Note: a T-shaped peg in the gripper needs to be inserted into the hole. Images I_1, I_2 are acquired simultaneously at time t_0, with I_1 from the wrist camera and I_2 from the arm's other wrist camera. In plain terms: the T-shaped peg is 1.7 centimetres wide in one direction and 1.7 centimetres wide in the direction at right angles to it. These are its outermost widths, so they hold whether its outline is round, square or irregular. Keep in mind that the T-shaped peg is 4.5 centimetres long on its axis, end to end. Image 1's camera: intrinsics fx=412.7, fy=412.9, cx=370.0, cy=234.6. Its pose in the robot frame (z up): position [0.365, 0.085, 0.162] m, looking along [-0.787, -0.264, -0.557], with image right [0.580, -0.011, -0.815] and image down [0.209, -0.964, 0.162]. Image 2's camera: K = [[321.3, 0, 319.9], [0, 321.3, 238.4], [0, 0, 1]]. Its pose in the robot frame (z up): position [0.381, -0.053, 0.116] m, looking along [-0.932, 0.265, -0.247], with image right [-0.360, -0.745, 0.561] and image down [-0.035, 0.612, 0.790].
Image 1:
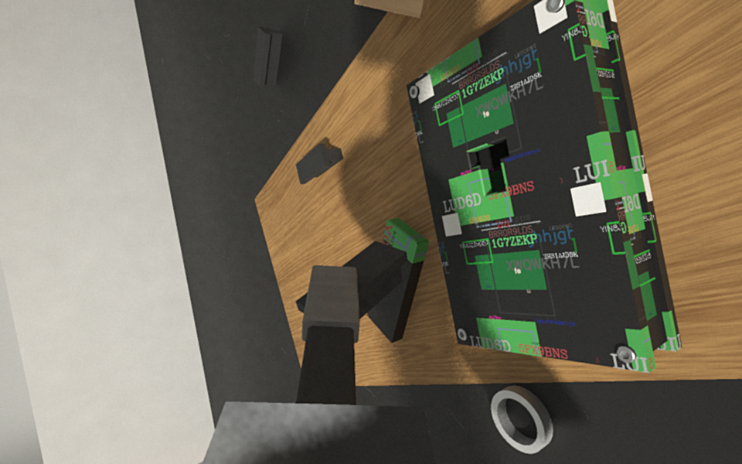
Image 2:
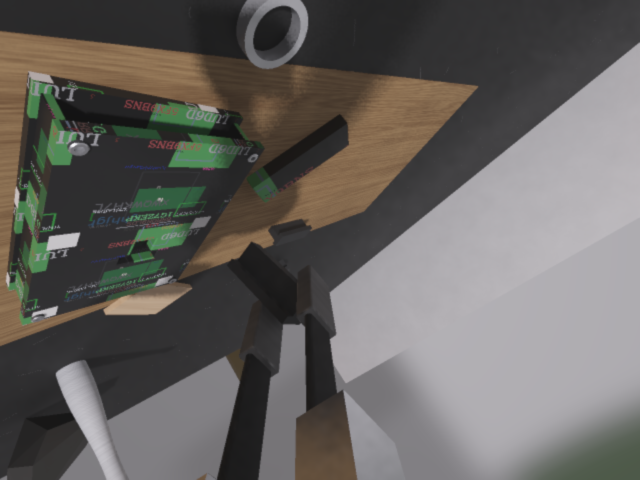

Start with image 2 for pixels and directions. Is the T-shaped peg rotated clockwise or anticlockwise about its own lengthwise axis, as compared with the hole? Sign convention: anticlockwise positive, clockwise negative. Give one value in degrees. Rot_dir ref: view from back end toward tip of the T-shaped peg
-25.5

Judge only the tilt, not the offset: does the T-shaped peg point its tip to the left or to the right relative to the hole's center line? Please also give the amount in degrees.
Left, 8.1 degrees

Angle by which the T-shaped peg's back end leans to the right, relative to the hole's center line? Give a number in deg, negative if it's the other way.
8.1

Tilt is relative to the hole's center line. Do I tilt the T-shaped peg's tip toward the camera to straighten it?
Yes.
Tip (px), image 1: (393,262)
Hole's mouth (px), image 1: (490,169)
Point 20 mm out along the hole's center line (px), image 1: (455,172)
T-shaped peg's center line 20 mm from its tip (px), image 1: (361,288)
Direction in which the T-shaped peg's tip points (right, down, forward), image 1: [0.66, -0.48, 0.58]
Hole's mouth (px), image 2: (141,251)
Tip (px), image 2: (246,255)
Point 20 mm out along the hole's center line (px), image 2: (157,282)
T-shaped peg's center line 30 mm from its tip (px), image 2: (281,290)
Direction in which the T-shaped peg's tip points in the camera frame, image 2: [-0.69, -0.54, 0.48]
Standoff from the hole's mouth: 32.3 mm
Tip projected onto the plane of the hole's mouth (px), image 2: (217,209)
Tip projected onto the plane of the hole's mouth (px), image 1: (446,248)

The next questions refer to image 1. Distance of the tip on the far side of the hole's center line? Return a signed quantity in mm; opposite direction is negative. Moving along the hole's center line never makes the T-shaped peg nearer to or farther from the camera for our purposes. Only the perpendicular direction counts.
32.8
